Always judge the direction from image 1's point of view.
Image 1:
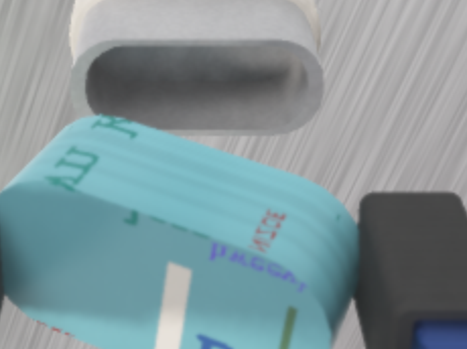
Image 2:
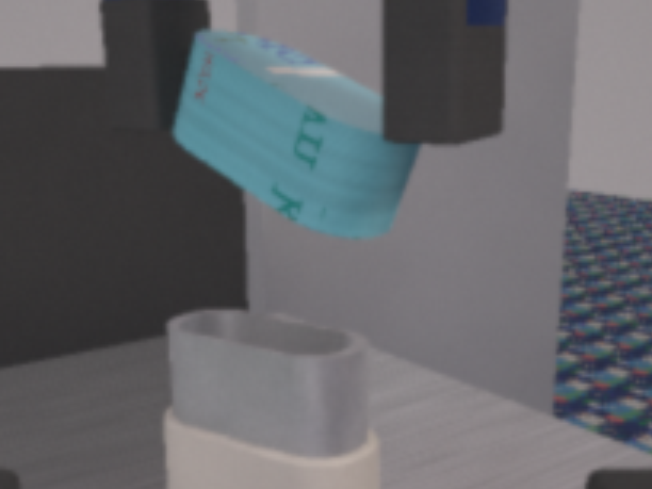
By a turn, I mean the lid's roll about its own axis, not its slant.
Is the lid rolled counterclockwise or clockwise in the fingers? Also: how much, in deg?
8° clockwise
